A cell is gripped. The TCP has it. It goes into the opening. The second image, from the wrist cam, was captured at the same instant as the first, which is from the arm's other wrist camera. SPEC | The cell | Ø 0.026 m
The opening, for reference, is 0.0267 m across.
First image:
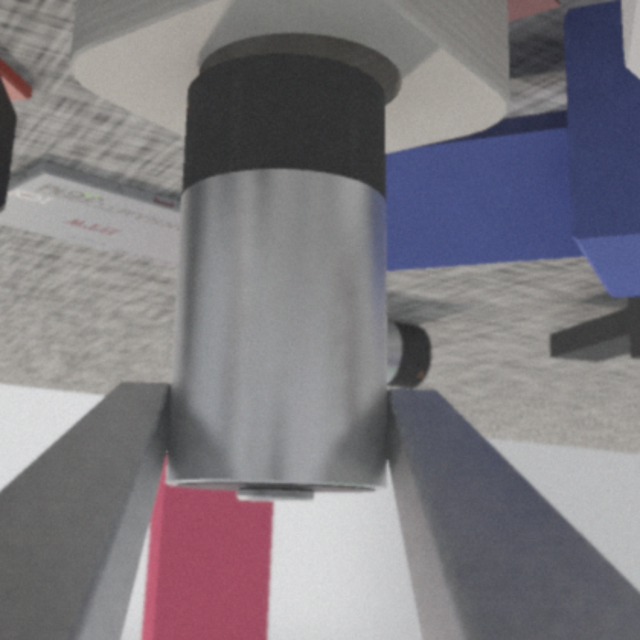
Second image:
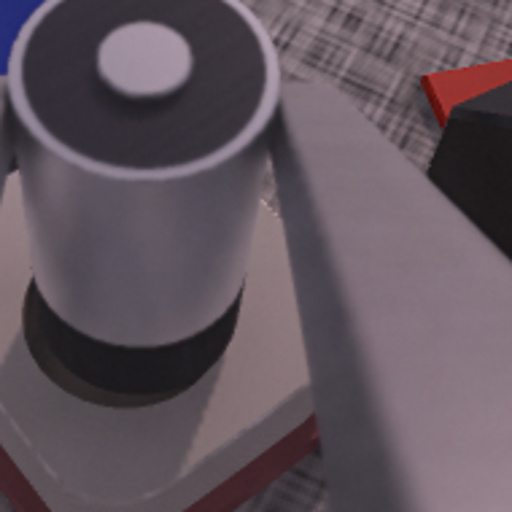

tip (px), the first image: [286, 97]
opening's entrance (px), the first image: [300, 82]
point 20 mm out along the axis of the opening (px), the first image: [293, 228]
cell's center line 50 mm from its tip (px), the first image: [276, 488]
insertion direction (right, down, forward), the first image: [0.05, -0.96, 0.27]
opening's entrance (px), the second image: [124, 314]
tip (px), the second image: [138, 304]
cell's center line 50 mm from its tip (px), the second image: [144, 65]
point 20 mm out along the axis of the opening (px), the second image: [128, 239]
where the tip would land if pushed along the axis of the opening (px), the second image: [137, 311]
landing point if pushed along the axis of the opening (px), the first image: [286, 84]
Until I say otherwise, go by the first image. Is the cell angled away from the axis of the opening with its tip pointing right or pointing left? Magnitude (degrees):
left, 1°
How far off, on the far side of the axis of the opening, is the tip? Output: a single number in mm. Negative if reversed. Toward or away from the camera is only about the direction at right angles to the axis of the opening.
1
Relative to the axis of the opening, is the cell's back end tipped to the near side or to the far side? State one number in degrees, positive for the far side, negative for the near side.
0
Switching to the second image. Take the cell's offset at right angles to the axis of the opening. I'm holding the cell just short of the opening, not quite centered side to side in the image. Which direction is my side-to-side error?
Rightward.
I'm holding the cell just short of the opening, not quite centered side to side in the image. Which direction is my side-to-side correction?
Leftward.
